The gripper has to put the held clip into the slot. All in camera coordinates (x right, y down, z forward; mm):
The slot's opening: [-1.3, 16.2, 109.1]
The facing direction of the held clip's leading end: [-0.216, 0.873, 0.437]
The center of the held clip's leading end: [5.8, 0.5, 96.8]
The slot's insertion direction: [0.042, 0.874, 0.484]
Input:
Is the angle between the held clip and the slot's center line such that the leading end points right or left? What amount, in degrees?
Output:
left, 15°
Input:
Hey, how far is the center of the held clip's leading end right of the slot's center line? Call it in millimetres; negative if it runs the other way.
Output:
7.9
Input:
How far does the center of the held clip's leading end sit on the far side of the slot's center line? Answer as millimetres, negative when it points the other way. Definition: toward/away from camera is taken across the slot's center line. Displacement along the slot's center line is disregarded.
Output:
-3.1
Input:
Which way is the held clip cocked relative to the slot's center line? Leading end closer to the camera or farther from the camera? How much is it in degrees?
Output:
closer, 2°
